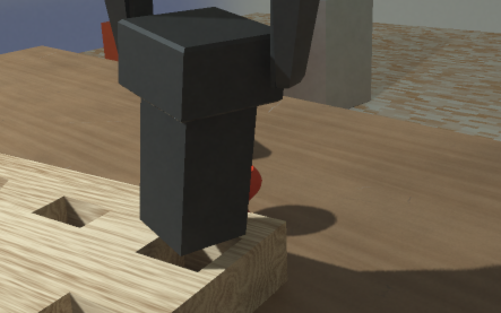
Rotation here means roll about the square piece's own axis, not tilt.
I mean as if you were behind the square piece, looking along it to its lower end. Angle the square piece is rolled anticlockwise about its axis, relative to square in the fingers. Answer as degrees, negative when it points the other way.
-26
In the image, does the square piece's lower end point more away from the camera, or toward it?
Away
